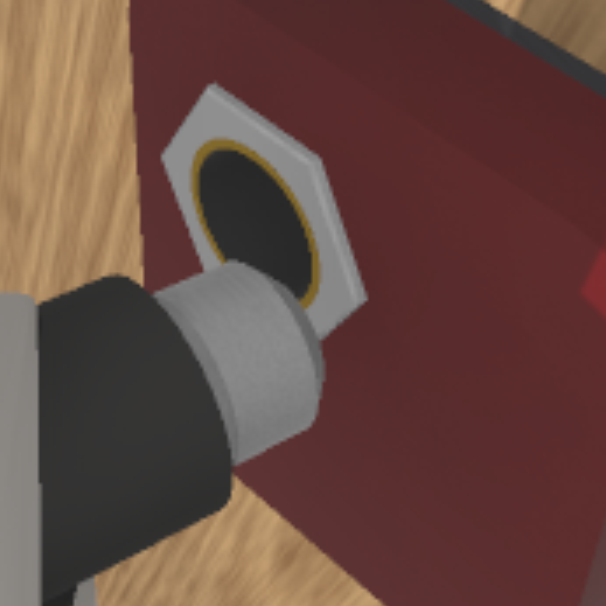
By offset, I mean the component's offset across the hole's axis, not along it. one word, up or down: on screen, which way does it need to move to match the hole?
up

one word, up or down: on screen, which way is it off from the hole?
down

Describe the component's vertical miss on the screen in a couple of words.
Too far down

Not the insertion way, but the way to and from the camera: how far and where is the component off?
11.2 mm too close to the camera

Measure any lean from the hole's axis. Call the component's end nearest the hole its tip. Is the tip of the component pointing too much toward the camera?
Yes

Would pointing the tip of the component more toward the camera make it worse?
Yes

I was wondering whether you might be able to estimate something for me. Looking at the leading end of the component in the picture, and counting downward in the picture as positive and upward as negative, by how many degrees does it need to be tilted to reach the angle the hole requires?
-7°

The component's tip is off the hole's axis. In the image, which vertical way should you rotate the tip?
Up
